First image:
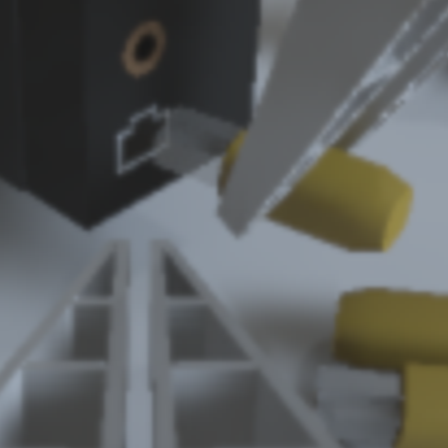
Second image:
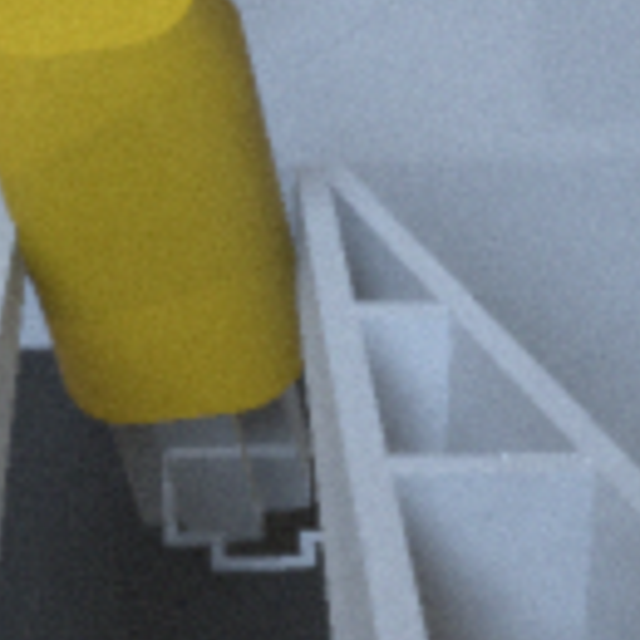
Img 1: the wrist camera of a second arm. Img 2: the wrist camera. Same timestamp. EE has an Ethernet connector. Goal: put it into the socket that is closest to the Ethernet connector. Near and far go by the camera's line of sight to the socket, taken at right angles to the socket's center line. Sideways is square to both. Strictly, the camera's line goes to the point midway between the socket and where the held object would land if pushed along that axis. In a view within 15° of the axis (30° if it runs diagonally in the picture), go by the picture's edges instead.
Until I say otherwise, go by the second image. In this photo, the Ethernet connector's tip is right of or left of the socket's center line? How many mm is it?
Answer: left, 2.3 mm
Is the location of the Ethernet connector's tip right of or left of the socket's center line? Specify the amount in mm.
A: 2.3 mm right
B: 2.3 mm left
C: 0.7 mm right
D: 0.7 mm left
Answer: B
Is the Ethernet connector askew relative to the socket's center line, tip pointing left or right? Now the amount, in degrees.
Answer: right, 11°
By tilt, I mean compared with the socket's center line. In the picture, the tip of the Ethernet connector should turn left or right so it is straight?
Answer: left
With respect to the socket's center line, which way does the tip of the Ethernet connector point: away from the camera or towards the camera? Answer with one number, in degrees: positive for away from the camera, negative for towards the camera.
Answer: 1
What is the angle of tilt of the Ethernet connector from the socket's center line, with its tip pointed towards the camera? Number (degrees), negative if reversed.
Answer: -1
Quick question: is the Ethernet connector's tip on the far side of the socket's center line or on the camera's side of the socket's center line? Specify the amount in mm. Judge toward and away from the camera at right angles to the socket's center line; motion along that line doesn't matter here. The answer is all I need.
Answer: camera's side, 2.7 mm
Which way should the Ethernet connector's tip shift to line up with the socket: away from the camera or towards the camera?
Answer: away
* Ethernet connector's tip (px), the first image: (171, 135)
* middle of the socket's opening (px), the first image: (142, 141)
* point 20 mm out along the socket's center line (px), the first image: (220, 184)
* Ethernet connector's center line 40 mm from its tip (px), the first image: (361, 206)
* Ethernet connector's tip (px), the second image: (227, 480)
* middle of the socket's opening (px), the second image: (259, 494)
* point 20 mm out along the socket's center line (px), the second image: (267, 311)
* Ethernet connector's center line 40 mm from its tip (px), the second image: (112, 77)
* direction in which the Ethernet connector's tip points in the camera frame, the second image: [0.19, 0.79, 0.58]
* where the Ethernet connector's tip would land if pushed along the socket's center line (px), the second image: (225, 523)
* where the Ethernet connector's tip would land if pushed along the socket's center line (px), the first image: (152, 125)
